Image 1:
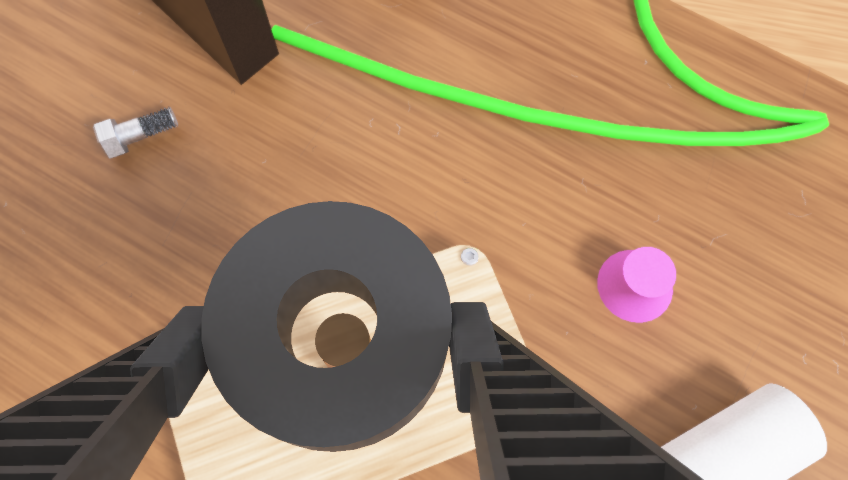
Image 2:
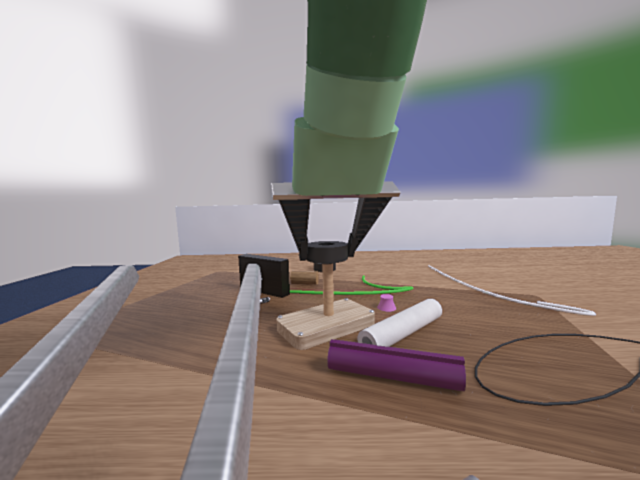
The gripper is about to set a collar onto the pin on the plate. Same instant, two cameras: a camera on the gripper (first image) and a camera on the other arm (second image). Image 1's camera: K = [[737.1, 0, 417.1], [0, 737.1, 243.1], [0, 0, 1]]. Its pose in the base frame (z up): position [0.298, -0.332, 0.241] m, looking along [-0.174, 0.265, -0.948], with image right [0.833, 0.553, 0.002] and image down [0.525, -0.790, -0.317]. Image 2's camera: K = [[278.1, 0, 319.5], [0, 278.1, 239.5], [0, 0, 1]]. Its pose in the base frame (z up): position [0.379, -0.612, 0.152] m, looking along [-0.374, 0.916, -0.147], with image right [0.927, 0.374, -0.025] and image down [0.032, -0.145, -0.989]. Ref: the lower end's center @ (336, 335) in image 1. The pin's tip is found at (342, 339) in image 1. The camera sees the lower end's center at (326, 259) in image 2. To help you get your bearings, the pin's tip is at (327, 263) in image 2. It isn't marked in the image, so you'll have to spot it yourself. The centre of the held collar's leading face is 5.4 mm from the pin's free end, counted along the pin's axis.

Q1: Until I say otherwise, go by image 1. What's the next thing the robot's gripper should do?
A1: It's lined up and straight, so slide it straight on.
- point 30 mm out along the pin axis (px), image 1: (327, 308)
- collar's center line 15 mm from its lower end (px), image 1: (328, 320)
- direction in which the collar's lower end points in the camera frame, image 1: [0.00, 0.32, 0.95]
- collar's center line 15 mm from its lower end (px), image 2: (326, 246)
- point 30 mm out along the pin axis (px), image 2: (327, 238)
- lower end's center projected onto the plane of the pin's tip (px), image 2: (327, 263)
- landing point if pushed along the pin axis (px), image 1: (338, 340)
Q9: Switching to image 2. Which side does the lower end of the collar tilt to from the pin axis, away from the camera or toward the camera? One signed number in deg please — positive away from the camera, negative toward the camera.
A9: 0
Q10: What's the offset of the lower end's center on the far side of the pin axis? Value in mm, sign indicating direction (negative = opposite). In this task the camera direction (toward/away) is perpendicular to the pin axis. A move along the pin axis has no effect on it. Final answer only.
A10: 0
